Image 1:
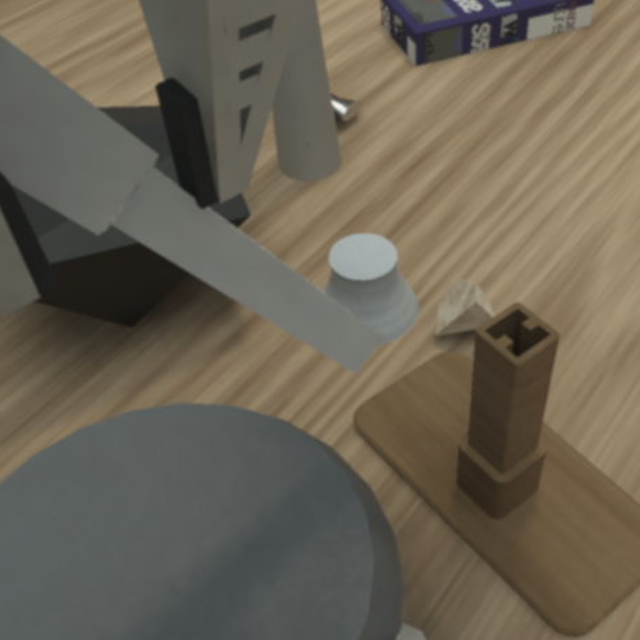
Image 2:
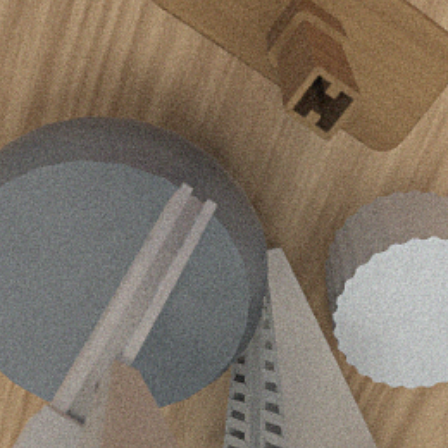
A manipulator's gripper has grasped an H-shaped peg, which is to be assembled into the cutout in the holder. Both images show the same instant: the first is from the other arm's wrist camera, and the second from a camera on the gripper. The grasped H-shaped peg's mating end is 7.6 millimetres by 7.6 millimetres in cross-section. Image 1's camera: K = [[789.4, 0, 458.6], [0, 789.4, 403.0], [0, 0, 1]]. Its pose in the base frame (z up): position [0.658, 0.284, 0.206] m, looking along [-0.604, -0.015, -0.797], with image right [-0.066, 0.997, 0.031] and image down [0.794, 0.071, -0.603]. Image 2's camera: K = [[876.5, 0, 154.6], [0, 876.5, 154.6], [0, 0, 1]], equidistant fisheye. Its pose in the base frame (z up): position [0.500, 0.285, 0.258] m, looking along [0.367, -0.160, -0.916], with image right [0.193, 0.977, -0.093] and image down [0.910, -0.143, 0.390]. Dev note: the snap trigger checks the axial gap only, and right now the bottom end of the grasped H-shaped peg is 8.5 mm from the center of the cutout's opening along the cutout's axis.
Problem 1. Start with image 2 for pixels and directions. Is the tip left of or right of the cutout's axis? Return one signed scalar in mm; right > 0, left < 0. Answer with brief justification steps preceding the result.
Tip at [192, 202], cutout at [323, 104]
Gap along the axis ≈ 8.5 mm
Pushed straight in, it lands at [195, 184]
Its miss has a component of 131.5 px left
Scale that way ≈ 5.06 px/mm
Offset = 131.5 / 5.06 = 26.0 mm
So: -26.0

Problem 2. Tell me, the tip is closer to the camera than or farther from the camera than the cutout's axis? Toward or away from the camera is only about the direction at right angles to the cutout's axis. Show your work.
Image 2: tip at [192, 202], cutout at [323, 104]
Image 1: tip at [355, 343], cutout at [517, 332]
Let g be the gap along the axis, d the offset away from image 2's camera, and s the offset to the right in image 2
s ≈ -26.0 mm
In image 2 it looks 12.1 mm out along the axis: 0.35 g + 0.92 d + 0.21 s = 12.1
In image 1 it looks -5.3 mm out along the axis: 0.68 g - 0.73 d - 0.03 s = -5.3
Solving: g = 8.2 mm, d = 16.0 mm
So: Farther

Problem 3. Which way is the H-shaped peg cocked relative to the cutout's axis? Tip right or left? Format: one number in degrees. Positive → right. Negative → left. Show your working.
Tip at [192, 202]
50 mm back along its center line: [70, 419]
If it were straight, that would be at [173, 355]
The difference has a component of 121.1 px left
At about 6.44 px/mm, that's 121.1 / 6.44 = 18.8 mm
Its rear end leans asin(18.8 / 50) = 22° that way, so its tip points right
So: +22

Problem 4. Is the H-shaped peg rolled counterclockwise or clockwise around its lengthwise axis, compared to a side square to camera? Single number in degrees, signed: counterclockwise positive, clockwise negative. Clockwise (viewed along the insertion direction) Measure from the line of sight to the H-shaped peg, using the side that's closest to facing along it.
-8

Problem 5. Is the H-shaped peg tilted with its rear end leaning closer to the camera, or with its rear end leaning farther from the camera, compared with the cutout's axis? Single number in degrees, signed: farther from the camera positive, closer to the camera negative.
+23

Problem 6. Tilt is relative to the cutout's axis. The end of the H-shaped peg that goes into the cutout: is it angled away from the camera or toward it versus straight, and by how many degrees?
Toward the camera, 23°

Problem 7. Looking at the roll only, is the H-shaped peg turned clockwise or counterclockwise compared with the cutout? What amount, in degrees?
Counterclockwise, 3°

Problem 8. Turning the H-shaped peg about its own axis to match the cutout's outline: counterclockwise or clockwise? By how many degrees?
Clockwise, 3°
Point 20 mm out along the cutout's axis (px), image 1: [528, 250]
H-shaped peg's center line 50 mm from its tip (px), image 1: [121, 186]
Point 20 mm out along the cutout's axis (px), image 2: [332, 143]
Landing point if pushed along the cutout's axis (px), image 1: [358, 375]
